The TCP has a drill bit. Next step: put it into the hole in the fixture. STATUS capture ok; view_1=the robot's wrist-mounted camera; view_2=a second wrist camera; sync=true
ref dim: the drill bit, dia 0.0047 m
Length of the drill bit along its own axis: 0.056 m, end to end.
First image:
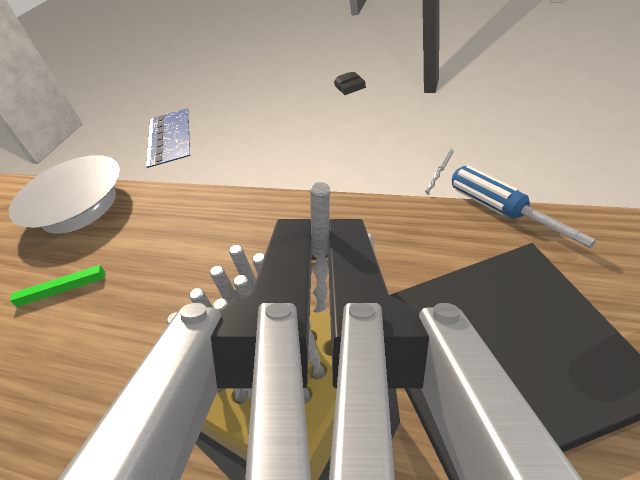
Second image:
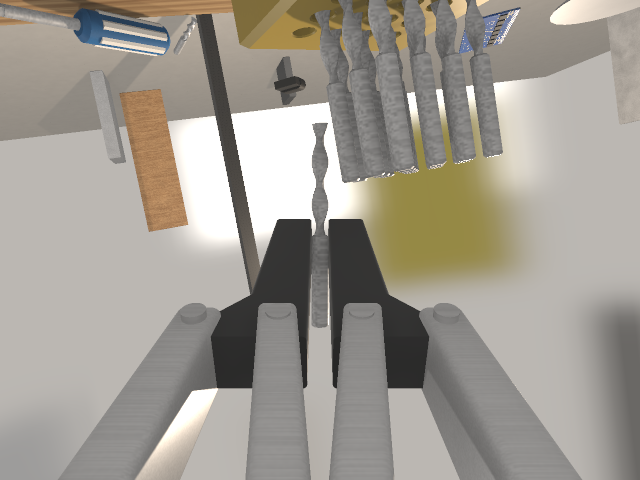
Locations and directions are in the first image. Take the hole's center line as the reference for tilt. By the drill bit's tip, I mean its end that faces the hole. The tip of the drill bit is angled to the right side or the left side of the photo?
It is angled to the left side.

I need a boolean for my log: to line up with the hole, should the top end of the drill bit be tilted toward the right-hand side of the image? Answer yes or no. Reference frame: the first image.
no

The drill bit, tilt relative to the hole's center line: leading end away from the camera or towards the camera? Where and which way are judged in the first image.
Away

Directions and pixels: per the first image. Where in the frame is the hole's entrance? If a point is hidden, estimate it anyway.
(331, 347)

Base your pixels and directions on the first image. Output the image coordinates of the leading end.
(320, 309)

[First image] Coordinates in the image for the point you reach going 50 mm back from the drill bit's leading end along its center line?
(320, 204)

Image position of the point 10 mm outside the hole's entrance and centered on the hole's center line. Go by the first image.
(327, 332)

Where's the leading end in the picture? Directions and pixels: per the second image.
(319, 123)

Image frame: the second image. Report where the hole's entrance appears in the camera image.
(304, 32)

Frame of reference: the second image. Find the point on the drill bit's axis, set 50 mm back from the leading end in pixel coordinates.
(319, 305)

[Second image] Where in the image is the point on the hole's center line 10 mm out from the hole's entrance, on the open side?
(310, 70)

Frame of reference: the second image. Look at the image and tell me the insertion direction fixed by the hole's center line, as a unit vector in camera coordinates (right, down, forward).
[-0.18, -0.98, -0.09]

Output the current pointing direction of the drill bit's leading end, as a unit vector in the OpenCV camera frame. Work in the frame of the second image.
[0.00, -1.00, 0.00]

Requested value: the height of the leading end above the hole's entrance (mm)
24.5 mm

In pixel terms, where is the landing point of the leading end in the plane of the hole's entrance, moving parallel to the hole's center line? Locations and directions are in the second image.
(304, 32)

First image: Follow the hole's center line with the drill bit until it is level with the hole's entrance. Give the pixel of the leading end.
(331, 347)
